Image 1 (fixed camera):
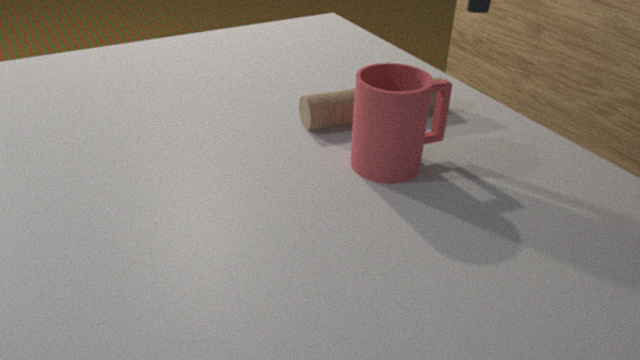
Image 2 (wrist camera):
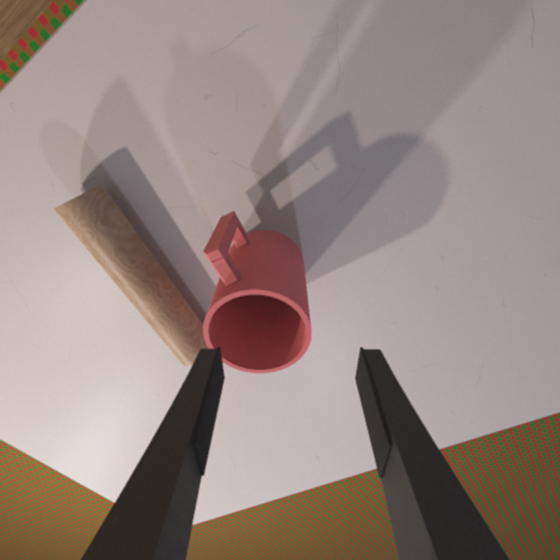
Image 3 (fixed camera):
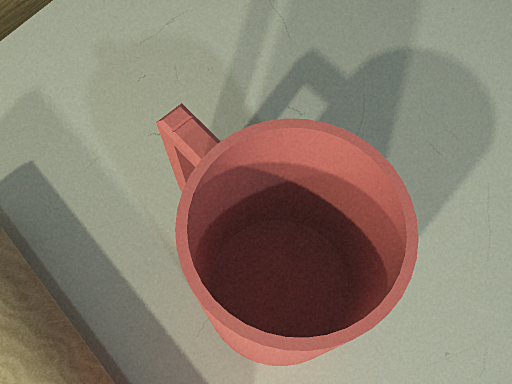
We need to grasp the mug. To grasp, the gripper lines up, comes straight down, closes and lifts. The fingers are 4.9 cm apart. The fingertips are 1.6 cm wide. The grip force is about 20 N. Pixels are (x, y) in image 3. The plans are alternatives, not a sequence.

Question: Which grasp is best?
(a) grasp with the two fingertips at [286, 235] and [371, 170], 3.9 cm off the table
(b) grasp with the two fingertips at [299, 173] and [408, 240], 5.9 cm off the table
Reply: (a)

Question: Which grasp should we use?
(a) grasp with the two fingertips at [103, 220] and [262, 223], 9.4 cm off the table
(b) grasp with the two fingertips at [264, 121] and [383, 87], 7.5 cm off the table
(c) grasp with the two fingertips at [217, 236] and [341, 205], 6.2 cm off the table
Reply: (a)
